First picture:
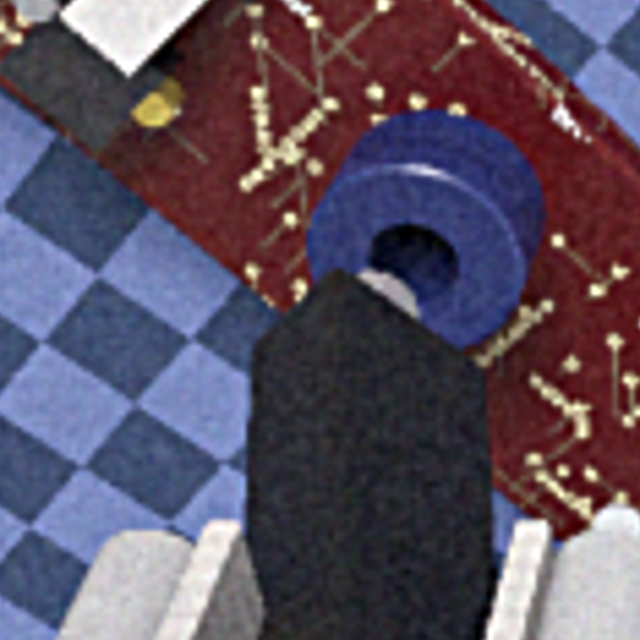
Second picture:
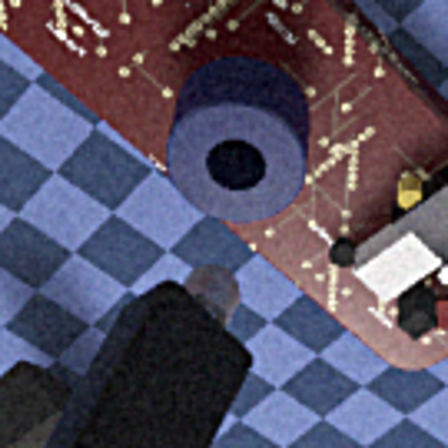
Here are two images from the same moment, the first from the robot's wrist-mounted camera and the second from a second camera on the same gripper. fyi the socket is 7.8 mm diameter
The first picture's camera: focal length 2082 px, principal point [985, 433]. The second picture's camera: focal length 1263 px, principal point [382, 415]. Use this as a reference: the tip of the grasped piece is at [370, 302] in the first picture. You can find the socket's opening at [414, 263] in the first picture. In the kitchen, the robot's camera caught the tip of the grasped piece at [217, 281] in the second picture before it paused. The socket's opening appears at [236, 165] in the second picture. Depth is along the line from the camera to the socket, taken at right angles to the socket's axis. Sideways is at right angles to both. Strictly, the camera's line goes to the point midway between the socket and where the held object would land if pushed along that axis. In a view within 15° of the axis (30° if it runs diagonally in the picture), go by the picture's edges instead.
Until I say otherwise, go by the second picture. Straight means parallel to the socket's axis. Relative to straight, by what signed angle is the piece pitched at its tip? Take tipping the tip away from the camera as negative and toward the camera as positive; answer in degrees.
+4°

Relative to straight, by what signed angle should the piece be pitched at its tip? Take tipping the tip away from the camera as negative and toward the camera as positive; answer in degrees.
-4°

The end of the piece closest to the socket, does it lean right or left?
It leans right.

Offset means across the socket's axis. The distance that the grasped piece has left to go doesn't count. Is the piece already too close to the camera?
No
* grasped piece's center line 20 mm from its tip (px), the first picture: [371, 436]
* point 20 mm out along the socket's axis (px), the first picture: [354, 387]
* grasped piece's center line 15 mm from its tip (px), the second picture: [173, 362]
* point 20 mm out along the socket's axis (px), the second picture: [222, 260]
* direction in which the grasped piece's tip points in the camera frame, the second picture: [0.25, -0.69, 0.68]
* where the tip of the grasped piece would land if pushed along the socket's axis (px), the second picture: [229, 201]
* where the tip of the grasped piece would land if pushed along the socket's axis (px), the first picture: [419, 204]

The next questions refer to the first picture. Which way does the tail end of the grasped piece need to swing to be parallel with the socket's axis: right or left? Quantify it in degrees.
12° left
